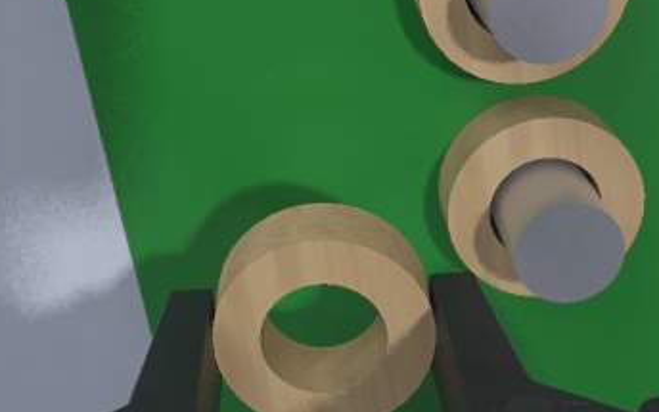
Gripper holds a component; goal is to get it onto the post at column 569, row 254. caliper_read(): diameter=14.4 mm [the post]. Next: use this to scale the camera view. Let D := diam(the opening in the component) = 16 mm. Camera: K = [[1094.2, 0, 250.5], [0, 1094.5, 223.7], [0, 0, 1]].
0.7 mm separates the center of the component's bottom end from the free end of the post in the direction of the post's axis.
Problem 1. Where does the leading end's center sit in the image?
(322,296)
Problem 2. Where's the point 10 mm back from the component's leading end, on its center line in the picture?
(323,336)
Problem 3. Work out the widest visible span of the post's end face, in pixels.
112 px
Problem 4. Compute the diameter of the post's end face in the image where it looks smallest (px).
96 px
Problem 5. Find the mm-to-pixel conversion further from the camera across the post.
6.8
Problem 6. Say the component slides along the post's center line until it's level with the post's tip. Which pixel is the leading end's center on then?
(322,294)
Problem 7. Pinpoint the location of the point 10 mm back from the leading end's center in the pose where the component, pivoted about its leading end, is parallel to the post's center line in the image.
(324,333)
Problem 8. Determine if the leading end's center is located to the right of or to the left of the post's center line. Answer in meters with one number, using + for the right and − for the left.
-0.0326
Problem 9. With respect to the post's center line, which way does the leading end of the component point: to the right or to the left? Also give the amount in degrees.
Right, 1 degree
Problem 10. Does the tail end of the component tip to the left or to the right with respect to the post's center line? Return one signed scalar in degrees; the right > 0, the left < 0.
-1
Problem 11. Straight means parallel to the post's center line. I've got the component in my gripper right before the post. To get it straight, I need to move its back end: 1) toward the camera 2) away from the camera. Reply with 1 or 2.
1
